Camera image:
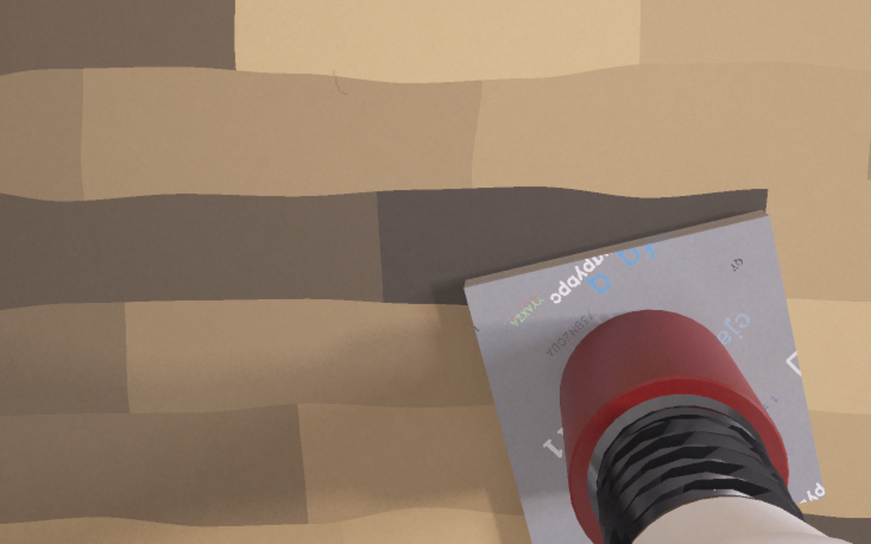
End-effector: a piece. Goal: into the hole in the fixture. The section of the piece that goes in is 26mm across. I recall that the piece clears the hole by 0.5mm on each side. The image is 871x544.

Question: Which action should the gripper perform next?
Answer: It's lined up and straight, so guide it straight in.

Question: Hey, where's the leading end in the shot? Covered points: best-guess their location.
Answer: (682, 483)

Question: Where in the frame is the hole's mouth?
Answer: (679, 480)

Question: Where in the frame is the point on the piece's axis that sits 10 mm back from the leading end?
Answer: (696, 522)

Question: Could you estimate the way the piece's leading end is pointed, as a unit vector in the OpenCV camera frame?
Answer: [0.00, -0.18, 0.98]

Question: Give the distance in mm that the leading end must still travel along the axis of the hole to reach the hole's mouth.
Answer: 1.1 mm

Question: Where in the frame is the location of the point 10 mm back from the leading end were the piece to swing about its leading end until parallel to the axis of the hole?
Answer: (696, 522)

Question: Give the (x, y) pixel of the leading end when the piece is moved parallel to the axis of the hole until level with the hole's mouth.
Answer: (681, 480)
